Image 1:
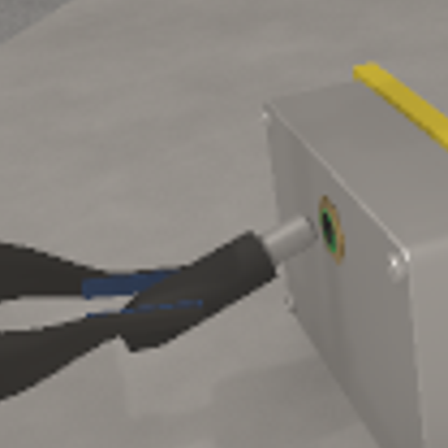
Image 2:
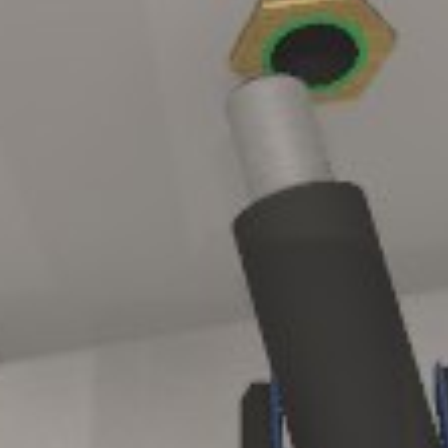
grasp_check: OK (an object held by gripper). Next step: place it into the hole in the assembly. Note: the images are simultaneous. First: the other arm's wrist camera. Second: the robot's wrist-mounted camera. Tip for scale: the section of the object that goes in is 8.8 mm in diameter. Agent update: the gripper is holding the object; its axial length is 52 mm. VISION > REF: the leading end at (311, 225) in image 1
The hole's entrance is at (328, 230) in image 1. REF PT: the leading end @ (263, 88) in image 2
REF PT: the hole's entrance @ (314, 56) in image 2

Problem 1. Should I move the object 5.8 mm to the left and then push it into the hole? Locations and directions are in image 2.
Not yet. That move goes the wrong way. Swing the object's rear end 5° to the left and 14° nearer to the camera, pivoting on its leading end. Move the object 5.8 mm to the right. Then slide it straight in.
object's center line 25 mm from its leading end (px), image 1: (223, 277)
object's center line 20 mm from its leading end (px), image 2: (315, 267)
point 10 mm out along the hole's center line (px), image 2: (330, 132)
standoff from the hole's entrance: 2.7 mm
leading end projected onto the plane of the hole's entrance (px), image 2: (259, 68)
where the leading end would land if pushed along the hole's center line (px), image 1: (321, 223)
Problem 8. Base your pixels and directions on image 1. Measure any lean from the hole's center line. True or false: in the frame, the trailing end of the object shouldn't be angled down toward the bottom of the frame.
True
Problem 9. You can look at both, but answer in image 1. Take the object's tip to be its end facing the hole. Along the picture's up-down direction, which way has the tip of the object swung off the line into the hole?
Upward
